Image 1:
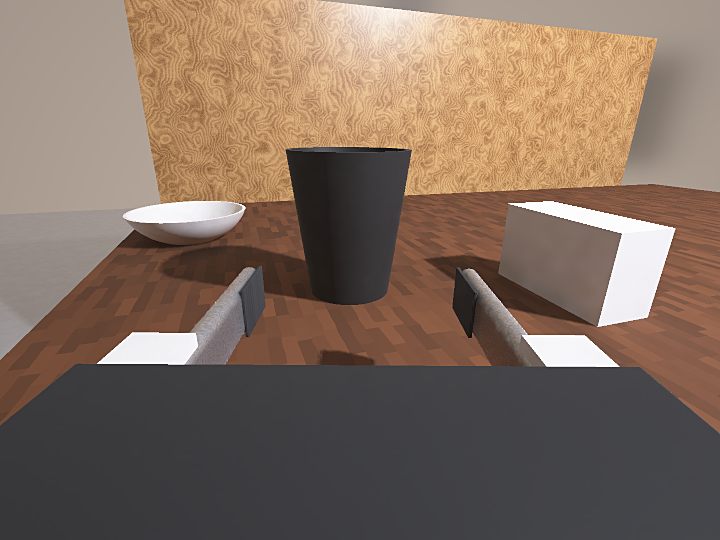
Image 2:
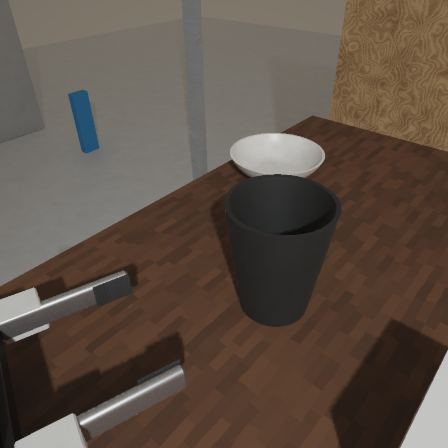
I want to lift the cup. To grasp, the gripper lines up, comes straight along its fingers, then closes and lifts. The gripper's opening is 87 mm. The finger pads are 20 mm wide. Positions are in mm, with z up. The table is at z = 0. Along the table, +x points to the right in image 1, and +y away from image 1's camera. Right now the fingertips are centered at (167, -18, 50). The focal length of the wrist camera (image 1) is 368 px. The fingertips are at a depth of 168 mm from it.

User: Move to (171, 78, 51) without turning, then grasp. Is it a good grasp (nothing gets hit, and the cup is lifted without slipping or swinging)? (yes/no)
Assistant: no

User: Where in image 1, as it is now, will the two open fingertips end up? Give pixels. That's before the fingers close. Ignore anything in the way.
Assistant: (301, 230) and (425, 231)

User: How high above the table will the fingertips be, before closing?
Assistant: 51 mm

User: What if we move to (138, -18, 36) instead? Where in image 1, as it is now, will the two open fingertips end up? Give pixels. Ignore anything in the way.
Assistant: (204, 314) and (389, 315)

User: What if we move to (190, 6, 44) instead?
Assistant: (318, 278) and (484, 279)

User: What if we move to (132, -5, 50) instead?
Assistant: (198, 275) and (376, 277)

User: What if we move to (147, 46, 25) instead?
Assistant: (260, 283) and (395, 284)
